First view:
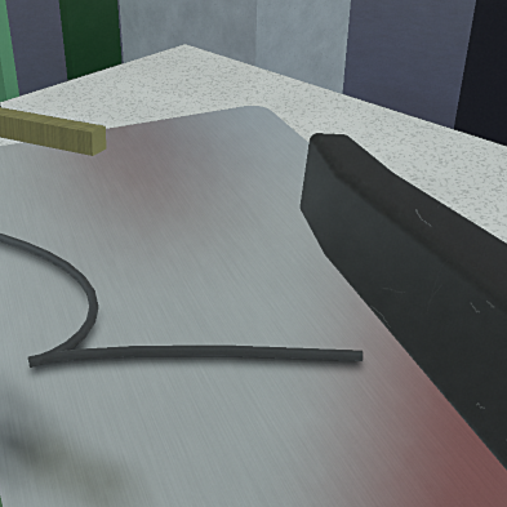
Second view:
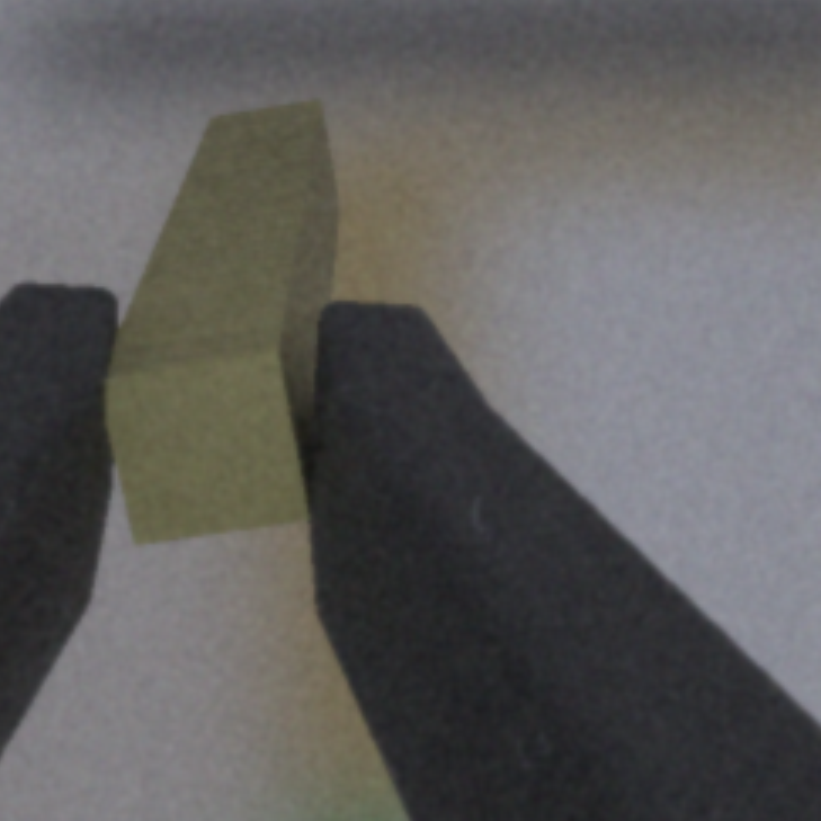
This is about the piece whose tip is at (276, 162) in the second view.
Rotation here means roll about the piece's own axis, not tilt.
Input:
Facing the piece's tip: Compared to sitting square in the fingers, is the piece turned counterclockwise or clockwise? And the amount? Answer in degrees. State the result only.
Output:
Clockwise, 14 deg
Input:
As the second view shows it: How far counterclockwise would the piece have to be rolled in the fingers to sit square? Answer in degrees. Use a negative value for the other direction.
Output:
-14
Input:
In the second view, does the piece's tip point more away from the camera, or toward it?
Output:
Away
